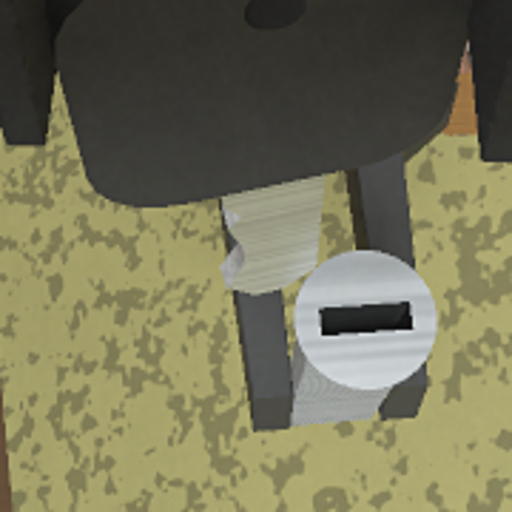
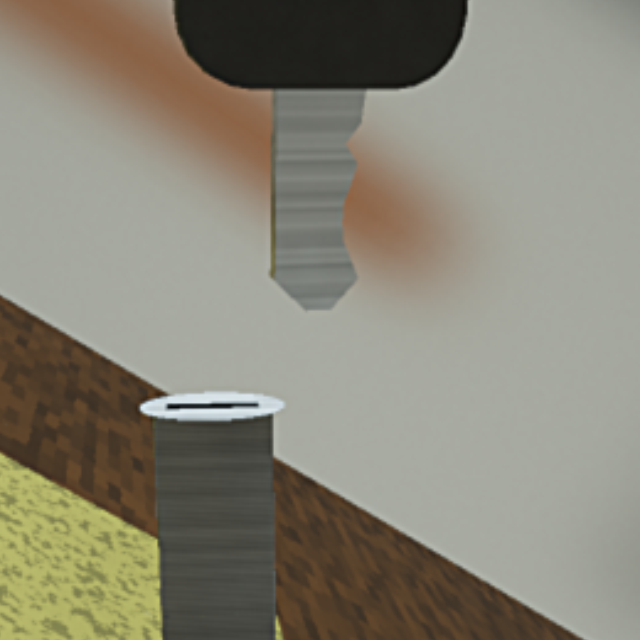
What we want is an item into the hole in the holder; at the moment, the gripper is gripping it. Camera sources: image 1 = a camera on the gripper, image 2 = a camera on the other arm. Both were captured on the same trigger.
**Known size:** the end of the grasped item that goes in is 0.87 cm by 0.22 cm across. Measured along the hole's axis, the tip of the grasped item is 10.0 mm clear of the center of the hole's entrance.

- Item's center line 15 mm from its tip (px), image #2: (318, 151)
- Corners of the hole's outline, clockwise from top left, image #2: (166, 404), (258, 402), (259, 407), (165, 410)
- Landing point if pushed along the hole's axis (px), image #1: (262, 309)
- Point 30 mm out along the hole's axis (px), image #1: (411, 218)

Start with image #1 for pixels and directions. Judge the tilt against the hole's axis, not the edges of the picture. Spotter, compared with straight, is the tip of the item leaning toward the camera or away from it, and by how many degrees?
Toward the camera, 7°

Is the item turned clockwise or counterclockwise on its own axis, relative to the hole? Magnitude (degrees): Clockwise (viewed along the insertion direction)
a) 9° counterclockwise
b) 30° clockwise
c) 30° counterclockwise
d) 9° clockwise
a
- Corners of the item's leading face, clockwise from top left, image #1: (249, 273), (276, 267), (282, 288), (255, 294)
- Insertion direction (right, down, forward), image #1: [-0.12, 0.25, 0.96]

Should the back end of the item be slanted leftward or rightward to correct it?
It should be slanted rightward.

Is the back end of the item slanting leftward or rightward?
It slants leftward.
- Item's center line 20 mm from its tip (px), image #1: (267, 172)
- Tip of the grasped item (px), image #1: (266, 281)

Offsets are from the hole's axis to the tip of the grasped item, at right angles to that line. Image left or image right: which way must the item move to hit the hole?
Image right

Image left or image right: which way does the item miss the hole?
Image left
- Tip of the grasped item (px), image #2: (315, 307)
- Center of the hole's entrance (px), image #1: (366, 318)
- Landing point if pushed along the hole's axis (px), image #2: (315, 407)
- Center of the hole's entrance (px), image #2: (212, 406)

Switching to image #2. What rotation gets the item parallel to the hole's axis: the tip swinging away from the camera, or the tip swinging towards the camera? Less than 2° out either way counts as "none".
Towards

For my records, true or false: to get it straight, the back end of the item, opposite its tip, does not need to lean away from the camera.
False
